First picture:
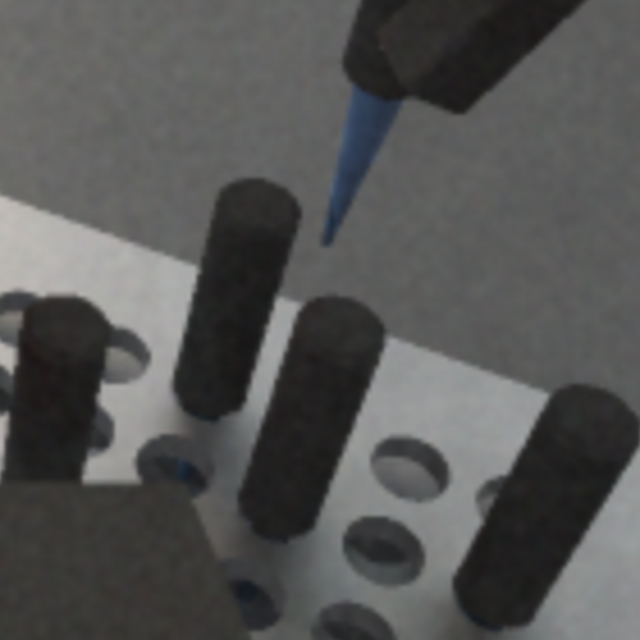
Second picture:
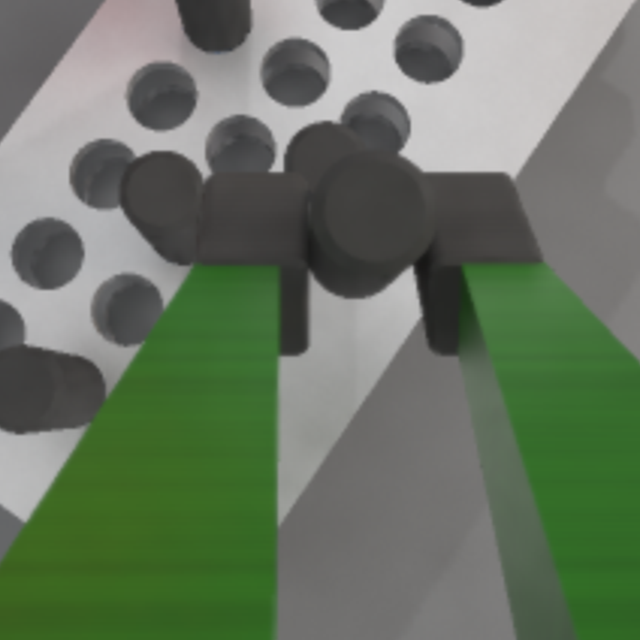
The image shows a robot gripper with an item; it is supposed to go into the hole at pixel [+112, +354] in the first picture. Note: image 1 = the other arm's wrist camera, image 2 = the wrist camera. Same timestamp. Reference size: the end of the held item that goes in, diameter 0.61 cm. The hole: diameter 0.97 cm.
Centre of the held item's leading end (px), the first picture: (326, 243)
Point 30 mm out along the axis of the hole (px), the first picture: (144, 197)
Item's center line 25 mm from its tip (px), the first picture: (379, 89)
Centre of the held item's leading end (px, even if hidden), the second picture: (343, 270)
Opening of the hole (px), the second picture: (374, 126)
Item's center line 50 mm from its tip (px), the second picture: (366, 227)
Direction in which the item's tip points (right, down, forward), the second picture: [-0.01, 0.14, 0.99]
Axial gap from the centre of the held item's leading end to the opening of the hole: 24.5 mm
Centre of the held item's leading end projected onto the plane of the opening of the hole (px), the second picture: (337, 286)
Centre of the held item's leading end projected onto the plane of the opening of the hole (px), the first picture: (285, 367)
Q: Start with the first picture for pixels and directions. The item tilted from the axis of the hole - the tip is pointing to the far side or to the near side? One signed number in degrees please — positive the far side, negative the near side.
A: -1
